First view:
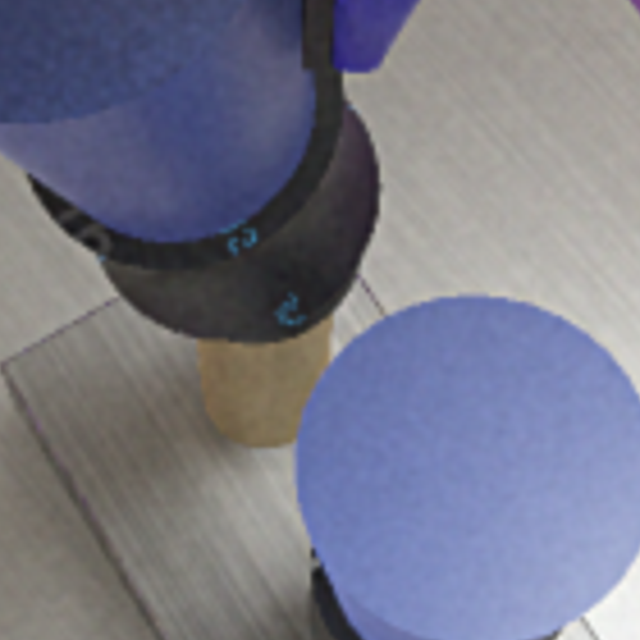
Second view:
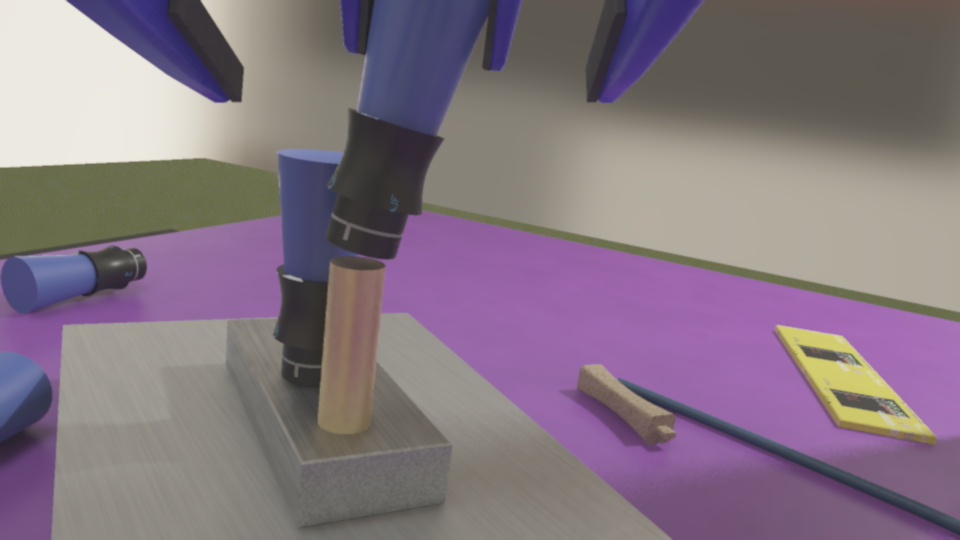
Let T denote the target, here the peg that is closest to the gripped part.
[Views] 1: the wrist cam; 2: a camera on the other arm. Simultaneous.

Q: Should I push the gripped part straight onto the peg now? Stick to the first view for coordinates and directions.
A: No. Swing the gripped part's top 10 degrees right and 3 degrees away from the camera, pivoting on its bottom. Move the gripped part 2.1 mm away from the camera. Then guide it straight on.
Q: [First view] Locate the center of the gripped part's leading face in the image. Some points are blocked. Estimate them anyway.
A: (261, 244)
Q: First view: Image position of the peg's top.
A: (261, 239)
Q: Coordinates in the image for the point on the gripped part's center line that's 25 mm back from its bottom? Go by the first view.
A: (207, 155)
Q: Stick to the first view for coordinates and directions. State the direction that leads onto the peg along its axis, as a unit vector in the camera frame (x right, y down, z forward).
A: [0.00, 0.23, 0.97]
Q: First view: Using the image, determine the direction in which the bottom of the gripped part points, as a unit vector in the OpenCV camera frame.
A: [0.18, 0.17, 0.97]
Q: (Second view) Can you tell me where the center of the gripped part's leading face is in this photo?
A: (360, 247)
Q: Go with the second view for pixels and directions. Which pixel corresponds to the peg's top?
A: (358, 263)
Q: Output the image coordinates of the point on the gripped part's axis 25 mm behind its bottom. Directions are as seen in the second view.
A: (385, 162)
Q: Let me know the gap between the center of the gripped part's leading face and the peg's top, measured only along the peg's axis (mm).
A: 4.0
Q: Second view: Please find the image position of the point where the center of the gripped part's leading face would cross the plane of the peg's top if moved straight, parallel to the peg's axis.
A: (359, 261)
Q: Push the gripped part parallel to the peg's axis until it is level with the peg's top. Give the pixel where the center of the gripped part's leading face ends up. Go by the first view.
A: (262, 259)
